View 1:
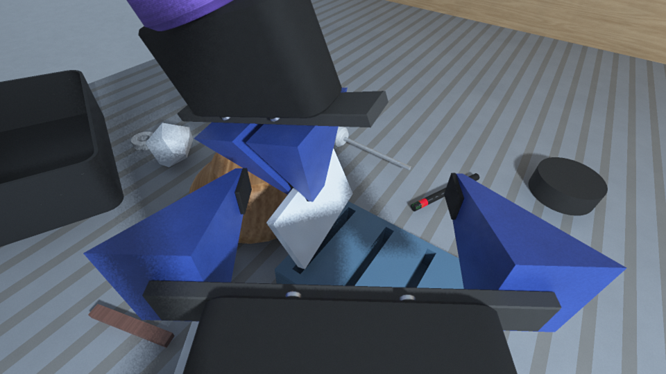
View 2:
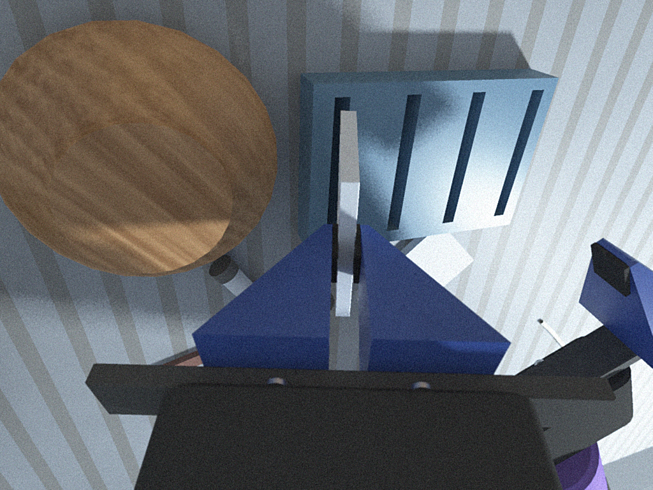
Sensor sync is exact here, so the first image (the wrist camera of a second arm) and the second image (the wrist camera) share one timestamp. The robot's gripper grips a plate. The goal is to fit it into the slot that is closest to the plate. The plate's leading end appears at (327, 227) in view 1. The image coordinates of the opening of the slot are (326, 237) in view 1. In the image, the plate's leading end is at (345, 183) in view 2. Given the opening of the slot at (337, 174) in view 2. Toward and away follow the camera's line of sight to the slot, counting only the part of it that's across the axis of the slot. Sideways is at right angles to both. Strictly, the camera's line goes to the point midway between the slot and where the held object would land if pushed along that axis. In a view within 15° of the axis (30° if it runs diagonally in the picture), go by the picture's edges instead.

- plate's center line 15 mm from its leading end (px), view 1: (319, 213)
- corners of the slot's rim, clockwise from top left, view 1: (348, 207), (356, 210), (300, 274), (292, 268)
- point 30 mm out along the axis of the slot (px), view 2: (364, 208)
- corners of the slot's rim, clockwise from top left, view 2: (334, 97), (350, 96), (339, 237), (325, 239)
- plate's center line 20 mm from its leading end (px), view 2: (345, 215)
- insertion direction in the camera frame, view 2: [-0.32, -0.54, 0.78]
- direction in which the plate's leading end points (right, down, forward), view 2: [0.03, -0.70, 0.71]
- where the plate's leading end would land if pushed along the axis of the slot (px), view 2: (337, 173)
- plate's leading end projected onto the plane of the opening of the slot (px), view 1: (326, 237)
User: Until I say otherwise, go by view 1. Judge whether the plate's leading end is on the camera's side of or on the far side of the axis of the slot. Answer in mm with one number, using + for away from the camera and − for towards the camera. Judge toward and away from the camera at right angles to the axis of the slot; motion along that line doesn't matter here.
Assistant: 0.4
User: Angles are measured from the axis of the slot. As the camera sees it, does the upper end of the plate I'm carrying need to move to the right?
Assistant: Yes
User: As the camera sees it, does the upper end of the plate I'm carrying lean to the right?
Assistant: No
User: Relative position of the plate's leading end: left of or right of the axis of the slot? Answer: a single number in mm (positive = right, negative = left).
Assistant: 0.2
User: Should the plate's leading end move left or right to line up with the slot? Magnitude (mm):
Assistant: 0.2 mm left
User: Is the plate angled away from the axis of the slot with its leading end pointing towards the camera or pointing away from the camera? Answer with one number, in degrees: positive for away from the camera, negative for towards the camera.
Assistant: -2
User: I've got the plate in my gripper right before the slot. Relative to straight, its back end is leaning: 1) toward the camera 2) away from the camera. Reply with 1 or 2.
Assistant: 2
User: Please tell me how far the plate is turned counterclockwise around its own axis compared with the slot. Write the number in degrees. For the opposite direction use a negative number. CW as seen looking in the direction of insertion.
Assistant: 4
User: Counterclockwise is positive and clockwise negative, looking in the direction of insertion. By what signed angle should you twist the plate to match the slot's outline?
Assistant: -4°
